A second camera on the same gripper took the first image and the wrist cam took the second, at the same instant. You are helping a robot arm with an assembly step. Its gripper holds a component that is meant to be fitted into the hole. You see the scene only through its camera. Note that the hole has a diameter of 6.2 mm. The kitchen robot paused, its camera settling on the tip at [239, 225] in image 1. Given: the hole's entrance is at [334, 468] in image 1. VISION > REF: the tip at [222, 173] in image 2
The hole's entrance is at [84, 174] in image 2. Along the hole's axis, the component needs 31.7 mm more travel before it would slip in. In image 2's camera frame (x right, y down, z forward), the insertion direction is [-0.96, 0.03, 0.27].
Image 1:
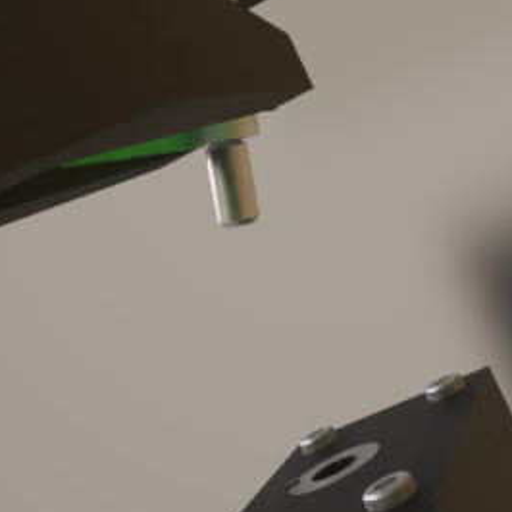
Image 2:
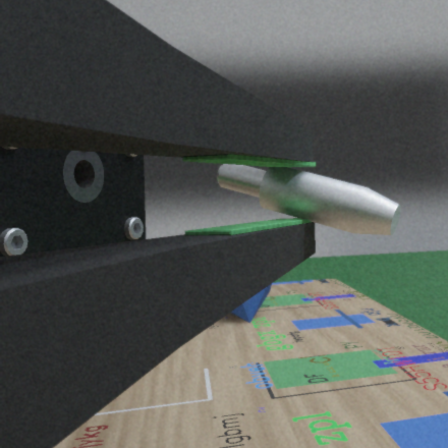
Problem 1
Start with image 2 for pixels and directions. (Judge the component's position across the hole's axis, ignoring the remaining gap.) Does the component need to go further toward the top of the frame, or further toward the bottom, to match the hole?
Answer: Further toward the top
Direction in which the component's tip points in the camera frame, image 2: [-0.93, -0.24, 0.26]
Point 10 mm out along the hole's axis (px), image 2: [124, 172]
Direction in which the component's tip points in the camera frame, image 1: [0.18, 0.98, -0.06]
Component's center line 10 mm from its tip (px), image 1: [226, 148]
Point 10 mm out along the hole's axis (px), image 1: [299, 391]
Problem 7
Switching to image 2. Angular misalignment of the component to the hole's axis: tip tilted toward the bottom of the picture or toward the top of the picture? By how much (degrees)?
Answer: Up, 16°
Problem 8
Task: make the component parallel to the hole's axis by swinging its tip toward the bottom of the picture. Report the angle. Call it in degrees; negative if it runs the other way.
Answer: +16
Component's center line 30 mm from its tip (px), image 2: [358, 210]
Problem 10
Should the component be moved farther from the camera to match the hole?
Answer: No
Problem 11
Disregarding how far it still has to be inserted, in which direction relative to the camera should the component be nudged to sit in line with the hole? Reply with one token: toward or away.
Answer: toward
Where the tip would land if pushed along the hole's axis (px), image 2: [91, 178]
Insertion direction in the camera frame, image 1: [0.43, 0.89, -0.14]
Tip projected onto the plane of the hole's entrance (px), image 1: [345, 458]
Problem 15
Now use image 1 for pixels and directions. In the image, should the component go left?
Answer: Yes
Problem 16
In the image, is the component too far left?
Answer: No
